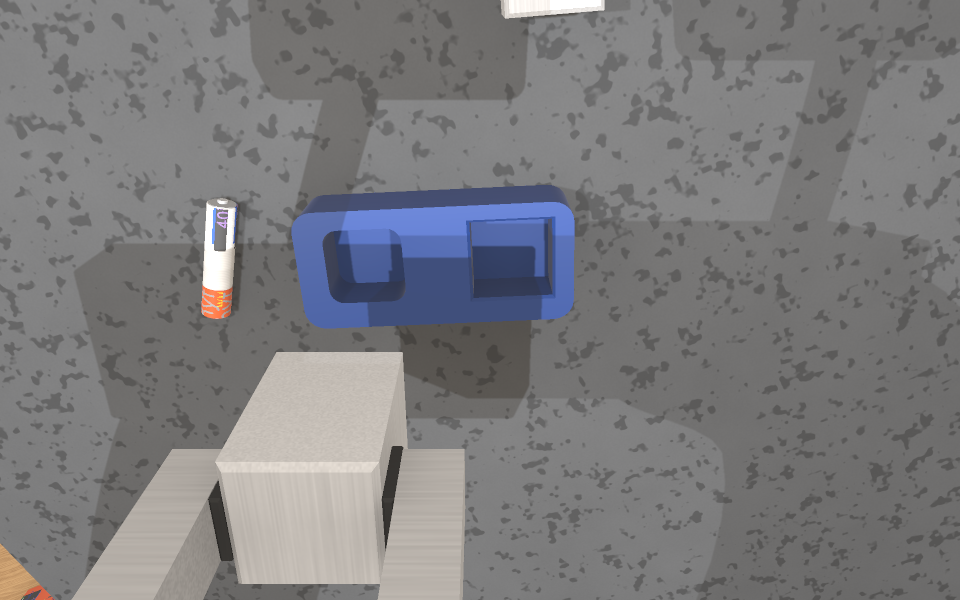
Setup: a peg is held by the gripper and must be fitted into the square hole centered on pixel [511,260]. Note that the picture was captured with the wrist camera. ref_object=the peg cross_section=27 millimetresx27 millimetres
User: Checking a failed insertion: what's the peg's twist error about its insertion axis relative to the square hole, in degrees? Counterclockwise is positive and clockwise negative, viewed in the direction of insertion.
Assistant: -2.7°
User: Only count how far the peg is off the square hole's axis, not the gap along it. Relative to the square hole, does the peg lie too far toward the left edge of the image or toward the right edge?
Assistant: It lies too far toward the left edge.
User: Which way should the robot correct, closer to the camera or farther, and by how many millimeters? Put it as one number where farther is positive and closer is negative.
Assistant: -5 mm
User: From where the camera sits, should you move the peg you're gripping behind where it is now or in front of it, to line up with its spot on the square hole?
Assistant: In front
